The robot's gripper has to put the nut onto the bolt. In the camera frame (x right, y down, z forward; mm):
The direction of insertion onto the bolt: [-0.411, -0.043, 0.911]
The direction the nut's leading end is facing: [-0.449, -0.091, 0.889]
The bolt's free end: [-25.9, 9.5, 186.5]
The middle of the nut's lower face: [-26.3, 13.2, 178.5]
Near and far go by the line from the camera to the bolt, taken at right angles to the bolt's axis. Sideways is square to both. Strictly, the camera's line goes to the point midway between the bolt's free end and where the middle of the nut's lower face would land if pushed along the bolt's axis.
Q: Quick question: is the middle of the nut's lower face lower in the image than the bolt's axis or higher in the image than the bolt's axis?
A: Lower
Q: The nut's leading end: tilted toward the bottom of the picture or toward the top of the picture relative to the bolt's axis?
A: Up
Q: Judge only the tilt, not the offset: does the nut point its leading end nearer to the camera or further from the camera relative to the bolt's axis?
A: Nearer
